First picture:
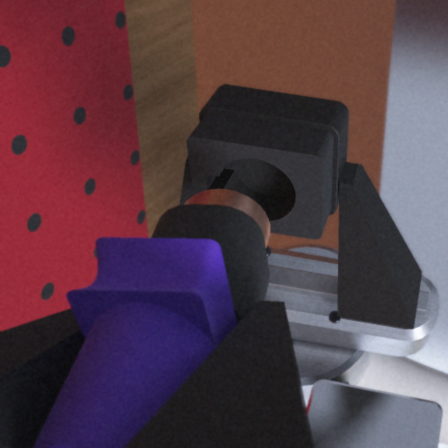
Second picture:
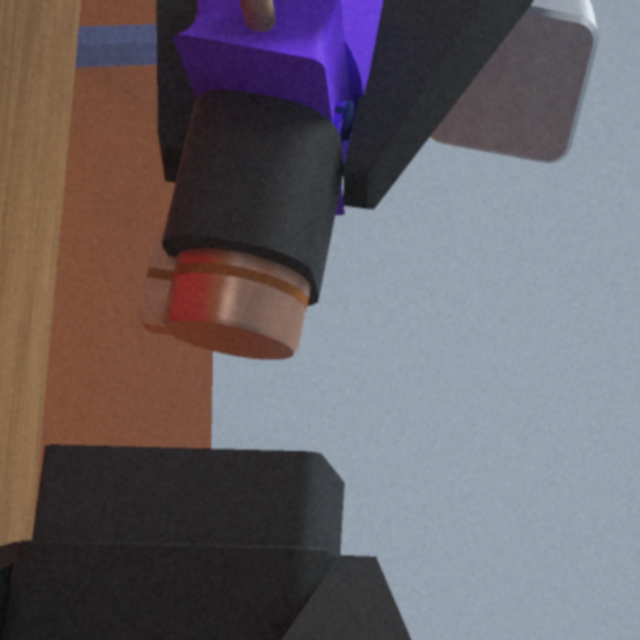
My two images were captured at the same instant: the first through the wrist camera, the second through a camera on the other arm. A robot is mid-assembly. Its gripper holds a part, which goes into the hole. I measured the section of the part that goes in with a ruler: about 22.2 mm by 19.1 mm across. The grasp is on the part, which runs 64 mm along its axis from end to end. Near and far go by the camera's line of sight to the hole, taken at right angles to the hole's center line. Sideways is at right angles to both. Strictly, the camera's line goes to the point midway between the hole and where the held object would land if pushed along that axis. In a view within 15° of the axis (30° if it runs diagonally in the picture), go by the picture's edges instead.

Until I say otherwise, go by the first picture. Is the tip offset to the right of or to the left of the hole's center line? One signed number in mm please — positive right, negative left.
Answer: -2.8
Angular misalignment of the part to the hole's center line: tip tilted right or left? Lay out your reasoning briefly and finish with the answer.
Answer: Tip at [226, 221]
30 mm back along its center line: [189, 332]
If it were straight, that would be at [168, 327]
The difference has a component of 20.6 px right
At about 5.72 px/mm, that's 20.6 / 5.72 = 3.6 mm
Its back end leans asin(3.6 / 30) = 7° that way, so its tip points left
Answer: Left
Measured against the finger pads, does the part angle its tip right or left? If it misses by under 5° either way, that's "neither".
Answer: neither
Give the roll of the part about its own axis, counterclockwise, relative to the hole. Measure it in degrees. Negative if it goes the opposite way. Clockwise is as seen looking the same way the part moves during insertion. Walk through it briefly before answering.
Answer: Across its tip, its midline runs from [177, 220] to [275, 222]
Matched to the hole, that would run from [177, 217] to [275, 224]
So it's rolled about 4° counterclockwise
Answer: 4
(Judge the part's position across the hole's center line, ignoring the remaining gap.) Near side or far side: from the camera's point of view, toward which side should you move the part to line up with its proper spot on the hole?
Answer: Far side
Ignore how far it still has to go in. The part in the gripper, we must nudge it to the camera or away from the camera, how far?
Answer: Away from the camera, 5.5 mm.
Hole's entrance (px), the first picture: [257, 190]
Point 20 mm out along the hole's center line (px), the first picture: [229, 244]
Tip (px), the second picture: [230, 341]
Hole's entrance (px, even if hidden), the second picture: [209, 466]
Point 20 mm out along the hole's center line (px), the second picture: [222, 321]
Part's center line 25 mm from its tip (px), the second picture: [264, 181]
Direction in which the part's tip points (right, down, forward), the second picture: [-0.14, 0.96, -0.22]
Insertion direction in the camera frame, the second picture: [-0.02, 0.97, -0.24]
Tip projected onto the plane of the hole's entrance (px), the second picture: [217, 473]
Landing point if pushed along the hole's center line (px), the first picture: [254, 170]
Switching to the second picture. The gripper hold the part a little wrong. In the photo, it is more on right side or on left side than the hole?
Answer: Right side
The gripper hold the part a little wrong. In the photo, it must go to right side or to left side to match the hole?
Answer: Left side
